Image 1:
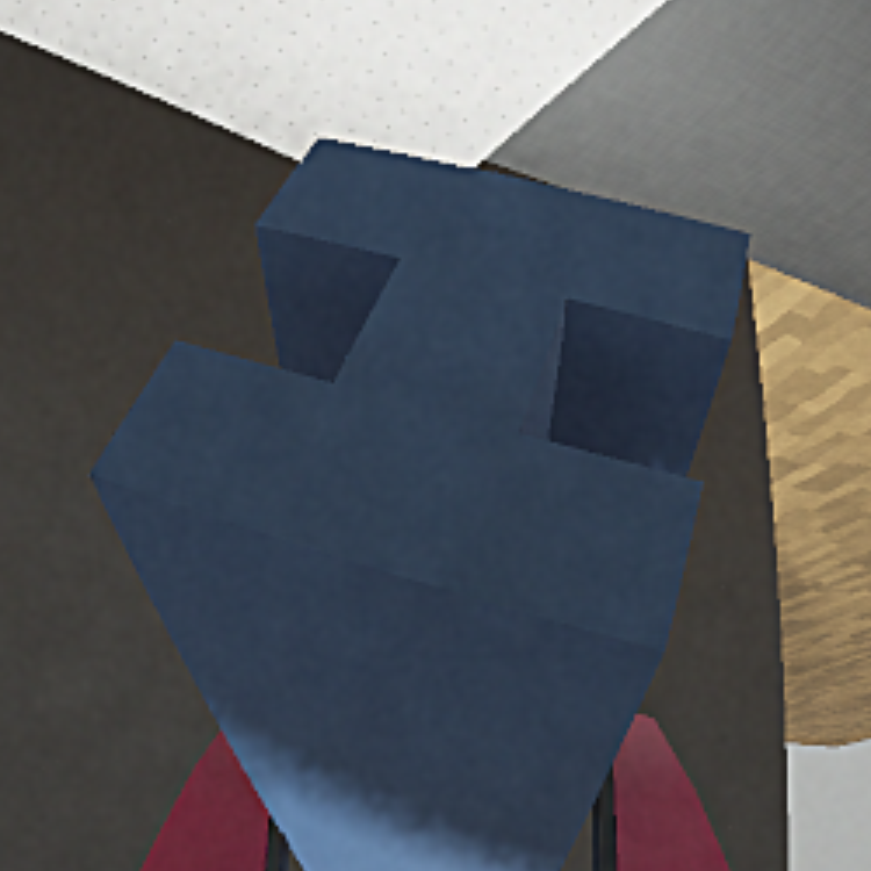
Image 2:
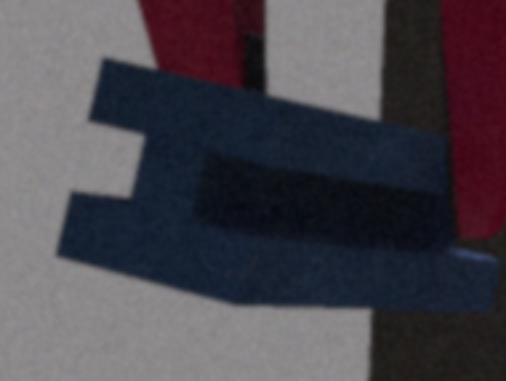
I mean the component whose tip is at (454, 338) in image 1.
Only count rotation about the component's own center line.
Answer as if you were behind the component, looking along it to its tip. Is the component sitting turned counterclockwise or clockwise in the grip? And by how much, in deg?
counterclockwise, 16 degrees
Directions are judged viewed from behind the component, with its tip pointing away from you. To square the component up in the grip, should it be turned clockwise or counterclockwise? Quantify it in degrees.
clockwise, 16 degrees
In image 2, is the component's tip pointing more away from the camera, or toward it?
toward
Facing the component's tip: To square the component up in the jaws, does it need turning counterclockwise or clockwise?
counterclockwise
